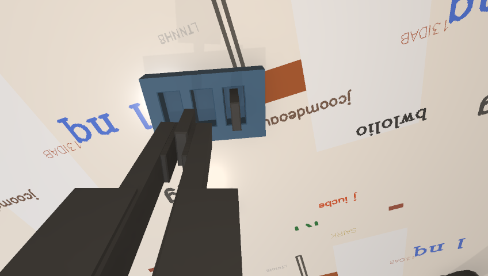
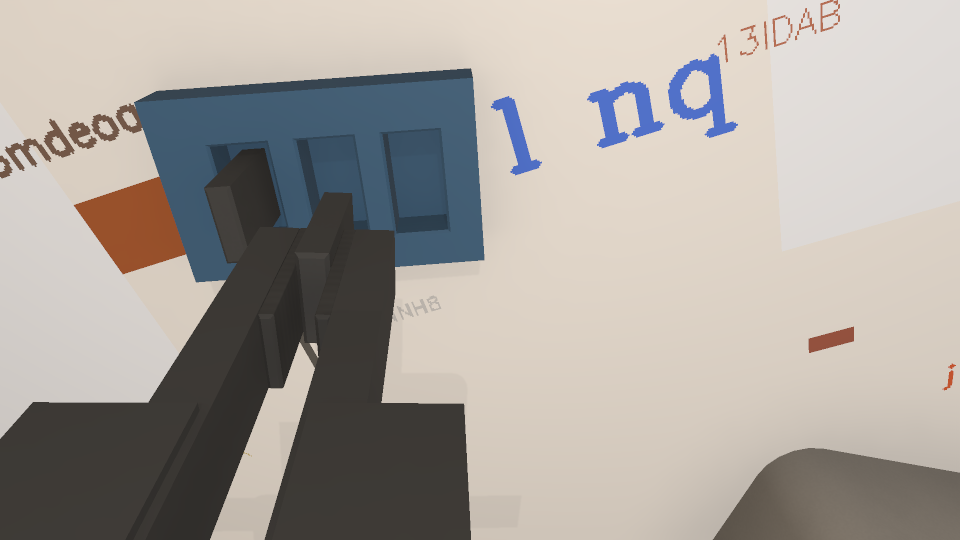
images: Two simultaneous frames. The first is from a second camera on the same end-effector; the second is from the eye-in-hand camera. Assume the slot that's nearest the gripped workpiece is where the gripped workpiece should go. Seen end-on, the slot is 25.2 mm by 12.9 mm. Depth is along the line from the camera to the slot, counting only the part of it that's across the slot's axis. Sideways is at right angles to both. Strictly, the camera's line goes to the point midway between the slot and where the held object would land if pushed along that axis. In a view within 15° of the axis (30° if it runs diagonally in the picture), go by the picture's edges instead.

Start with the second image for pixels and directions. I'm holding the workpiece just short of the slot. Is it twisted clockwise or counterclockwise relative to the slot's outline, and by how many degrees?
Clockwise, 7 degrees.

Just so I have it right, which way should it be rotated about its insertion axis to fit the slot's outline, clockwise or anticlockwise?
Anticlockwise

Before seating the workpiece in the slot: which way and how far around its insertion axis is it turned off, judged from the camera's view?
clockwise 7°

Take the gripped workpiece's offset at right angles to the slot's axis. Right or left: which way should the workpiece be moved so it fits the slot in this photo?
left

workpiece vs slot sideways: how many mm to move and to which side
5 mm, left

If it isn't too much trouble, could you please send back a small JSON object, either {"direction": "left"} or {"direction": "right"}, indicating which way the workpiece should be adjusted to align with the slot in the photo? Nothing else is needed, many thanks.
{"direction": "left"}
